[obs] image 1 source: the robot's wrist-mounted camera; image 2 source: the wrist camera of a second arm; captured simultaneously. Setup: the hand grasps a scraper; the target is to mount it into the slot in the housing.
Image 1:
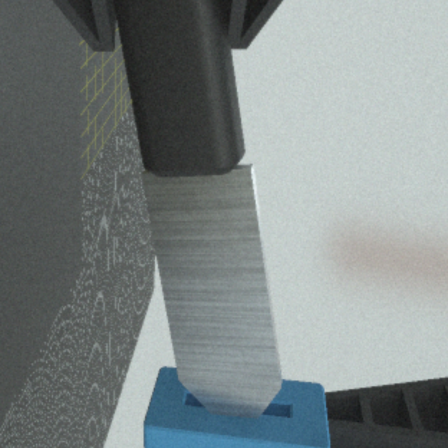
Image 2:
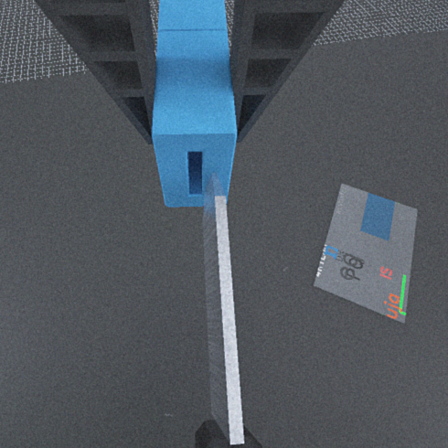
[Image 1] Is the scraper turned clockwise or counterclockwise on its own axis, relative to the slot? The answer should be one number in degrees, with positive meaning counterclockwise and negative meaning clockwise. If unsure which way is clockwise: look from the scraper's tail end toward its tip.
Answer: -7
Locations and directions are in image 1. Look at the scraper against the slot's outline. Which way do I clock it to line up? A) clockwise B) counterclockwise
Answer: B
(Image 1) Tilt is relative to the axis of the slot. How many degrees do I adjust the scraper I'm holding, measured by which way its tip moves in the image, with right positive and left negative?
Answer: -8°
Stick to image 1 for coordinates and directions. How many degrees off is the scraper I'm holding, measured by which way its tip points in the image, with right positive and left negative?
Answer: 8°
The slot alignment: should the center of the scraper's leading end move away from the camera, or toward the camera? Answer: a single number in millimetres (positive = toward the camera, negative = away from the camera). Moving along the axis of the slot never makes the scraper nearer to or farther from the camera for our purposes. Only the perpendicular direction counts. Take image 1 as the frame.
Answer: -4
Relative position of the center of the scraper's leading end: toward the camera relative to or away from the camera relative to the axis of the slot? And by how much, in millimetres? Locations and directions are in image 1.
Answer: Toward, 4 mm
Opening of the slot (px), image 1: [237, 403]
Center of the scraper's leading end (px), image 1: [235, 414]
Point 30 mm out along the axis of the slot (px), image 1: [238, 272]
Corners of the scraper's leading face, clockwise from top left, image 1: [212, 409], [259, 413], [258, 418], [211, 414]
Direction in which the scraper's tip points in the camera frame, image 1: [0.16, 0.96, 0.22]
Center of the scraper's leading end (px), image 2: [210, 179]
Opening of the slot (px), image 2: [195, 176]
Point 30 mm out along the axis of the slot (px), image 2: [197, 299]
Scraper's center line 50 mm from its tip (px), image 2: [224, 411]
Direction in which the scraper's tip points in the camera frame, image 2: [-0.04, -0.92, 0.38]
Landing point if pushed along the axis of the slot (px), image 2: [210, 176]
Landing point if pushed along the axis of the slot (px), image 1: [234, 417]
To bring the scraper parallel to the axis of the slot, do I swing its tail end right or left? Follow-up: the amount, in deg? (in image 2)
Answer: Left, 1 degree
